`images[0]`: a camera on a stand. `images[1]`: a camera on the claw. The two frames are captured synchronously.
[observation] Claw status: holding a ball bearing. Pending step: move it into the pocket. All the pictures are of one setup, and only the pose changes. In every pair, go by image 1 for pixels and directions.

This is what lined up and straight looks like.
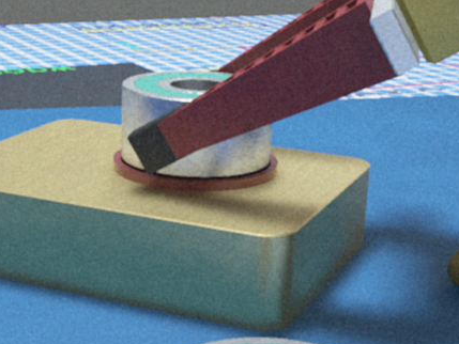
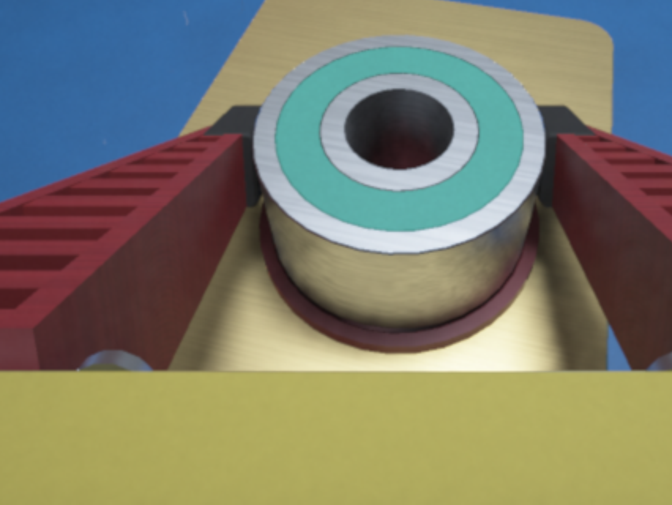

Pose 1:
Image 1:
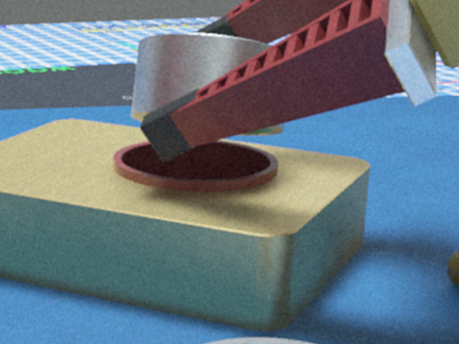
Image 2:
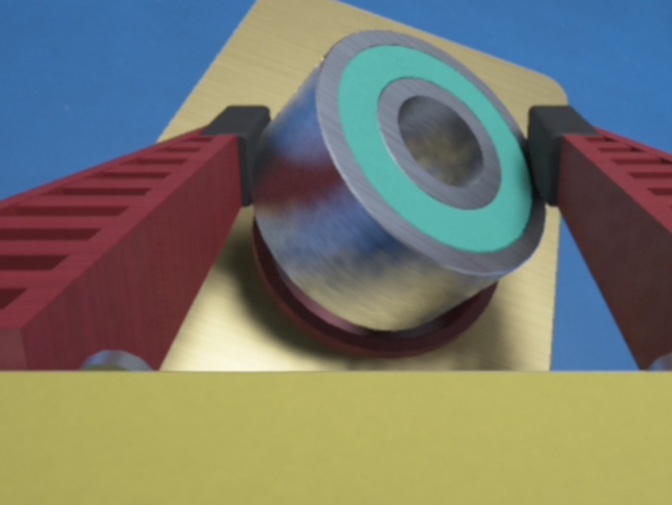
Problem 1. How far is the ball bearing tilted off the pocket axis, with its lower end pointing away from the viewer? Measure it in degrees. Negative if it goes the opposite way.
-20

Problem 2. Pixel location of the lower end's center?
(207, 124)
